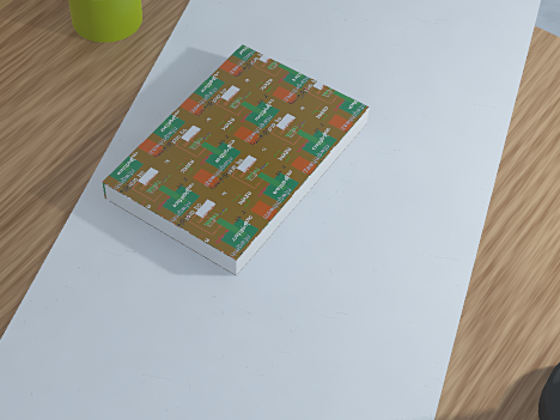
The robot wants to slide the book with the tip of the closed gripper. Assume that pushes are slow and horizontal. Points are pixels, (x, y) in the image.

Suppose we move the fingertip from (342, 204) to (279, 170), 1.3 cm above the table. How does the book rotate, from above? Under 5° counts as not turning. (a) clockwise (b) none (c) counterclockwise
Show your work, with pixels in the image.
In the image, it goes mostly left.
The center of mass is at (239, 151).
The push's line passes through the center of mass.
Pushing left, through the center of mass, slides it with almost no turn.
Answer: b
